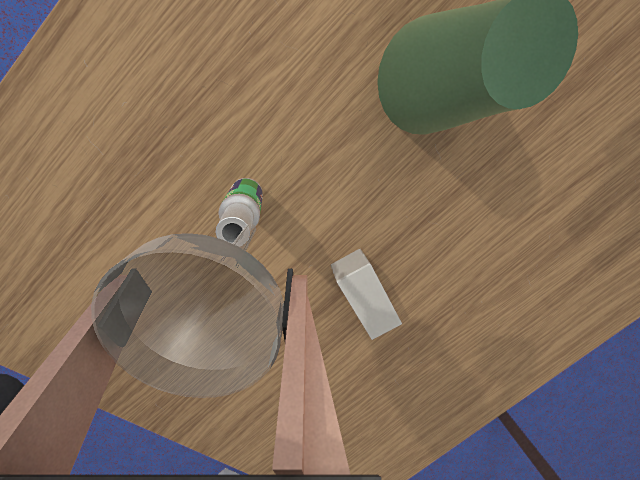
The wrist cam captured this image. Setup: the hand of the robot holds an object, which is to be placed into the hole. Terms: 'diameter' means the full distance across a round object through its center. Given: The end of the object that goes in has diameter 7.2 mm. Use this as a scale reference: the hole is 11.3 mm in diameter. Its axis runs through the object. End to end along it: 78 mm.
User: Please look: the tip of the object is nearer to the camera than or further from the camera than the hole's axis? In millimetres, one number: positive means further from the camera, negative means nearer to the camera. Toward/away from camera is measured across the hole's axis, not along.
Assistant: -7.4

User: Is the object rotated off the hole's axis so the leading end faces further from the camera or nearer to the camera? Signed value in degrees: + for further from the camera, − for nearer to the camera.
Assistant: -4

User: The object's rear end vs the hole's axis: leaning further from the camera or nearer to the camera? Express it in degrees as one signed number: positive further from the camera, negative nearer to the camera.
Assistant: 4

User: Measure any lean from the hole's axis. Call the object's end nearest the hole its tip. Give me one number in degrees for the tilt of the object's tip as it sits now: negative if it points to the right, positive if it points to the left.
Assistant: -8°
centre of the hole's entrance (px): [232, 232]
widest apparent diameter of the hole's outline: 22 px
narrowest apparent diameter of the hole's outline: 19 px
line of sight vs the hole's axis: 22°
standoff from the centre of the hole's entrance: 6.2 mm
